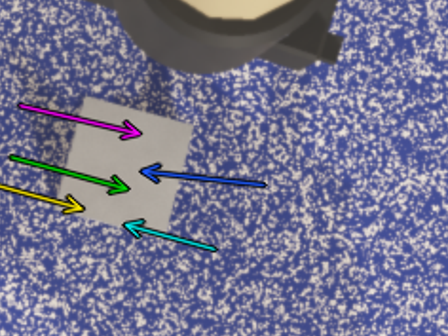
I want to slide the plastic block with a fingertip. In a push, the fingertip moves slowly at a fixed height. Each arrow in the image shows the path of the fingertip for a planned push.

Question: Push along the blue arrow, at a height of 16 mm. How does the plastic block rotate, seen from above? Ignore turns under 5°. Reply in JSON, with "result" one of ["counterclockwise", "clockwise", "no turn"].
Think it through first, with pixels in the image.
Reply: The push goes from (263, 185) to (142, 171).
In the image, it goes mostly left.
The center of mass is at (120, 169).
The push's line passes through the center of mass.
Pushing left, through the center of mass, slides it with almost no turn.
Answer: {"result": "no turn"}
